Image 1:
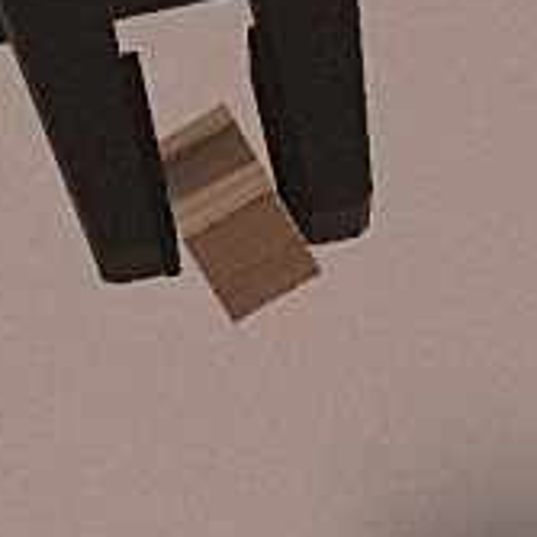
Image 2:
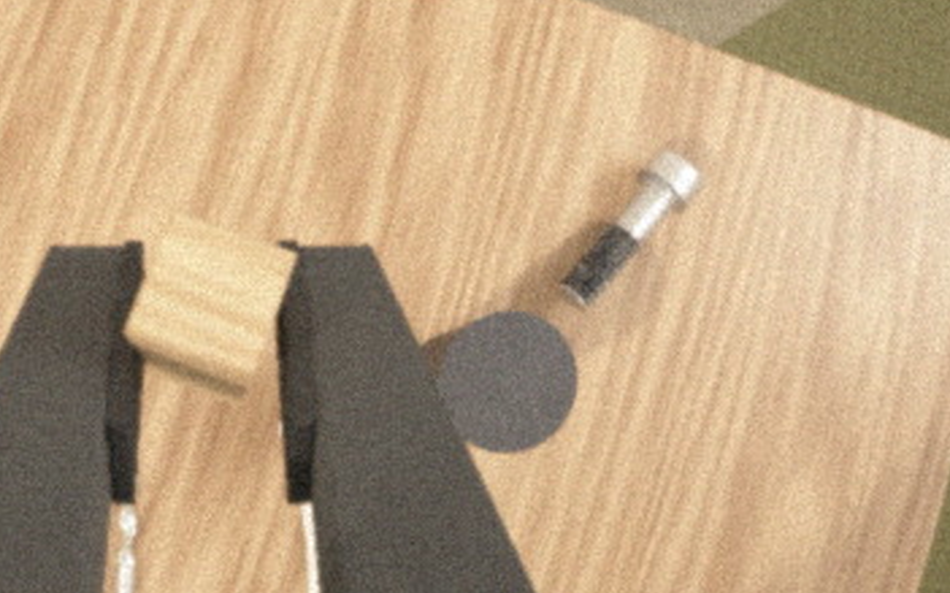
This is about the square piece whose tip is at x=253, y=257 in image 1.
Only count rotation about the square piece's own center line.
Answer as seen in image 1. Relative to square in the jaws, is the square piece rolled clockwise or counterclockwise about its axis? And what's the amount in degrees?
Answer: Counterclockwise, 20°

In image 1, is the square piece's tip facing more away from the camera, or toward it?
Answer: Toward

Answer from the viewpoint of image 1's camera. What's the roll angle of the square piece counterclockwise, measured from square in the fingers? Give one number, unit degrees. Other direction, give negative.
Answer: 20
